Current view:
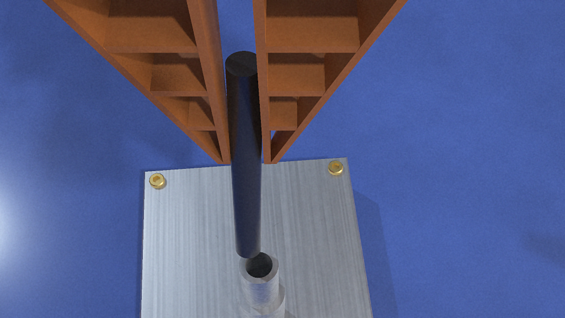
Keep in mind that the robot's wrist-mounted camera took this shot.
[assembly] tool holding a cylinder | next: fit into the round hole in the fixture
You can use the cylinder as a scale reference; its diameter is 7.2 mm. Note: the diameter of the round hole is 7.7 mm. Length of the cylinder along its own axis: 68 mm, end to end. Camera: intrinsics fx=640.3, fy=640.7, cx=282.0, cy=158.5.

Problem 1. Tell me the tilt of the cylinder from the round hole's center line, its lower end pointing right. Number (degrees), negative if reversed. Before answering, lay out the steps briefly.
Lower end at (248, 247)
50 mm back along its center line: (245, 126)
If it were straight, that would be at (238, 150)
The difference has a component of 8.9 px right
At about 4.78 px/mm, that's 8.9 / 4.78 = 1.9 mm
Its top leans asin(1.9 / 50) = 2° that way, so its lower end points left
=> -2
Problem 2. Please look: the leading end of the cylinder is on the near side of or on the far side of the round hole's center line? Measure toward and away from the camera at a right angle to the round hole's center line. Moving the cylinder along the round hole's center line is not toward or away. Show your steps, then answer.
Lower end at (248, 247), round hole at (258, 264)
Gap along the axis ≈ 5.8 mm
Pushed straight in, it lands at (249, 255)
Its miss has a component of 10.4 px to the far side
Scale that way ≈ 3.34 px/mm
Offset = 10.4 / 3.34 = 3.1 mm
=> far side
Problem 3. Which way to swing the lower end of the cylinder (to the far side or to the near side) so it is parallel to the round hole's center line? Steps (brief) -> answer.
Lower end at (248, 247)
50 mm back along its center line: (245, 126)
If it were straight, that would be at (238, 150)
The difference has a component of 25.0 px to the far side
At about 4.0 px/mm, that's 25.0 / 4.0 = 6.2 mm
Its top leans asin(6.2 / 50) = 7° that way, so its lower end points to the near side
=> far side
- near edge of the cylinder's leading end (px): (249, 258)
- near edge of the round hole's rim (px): (259, 277)
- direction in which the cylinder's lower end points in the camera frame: [-0.03, 0.62, 0.78]
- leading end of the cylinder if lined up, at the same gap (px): (258, 256)
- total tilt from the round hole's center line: 7°
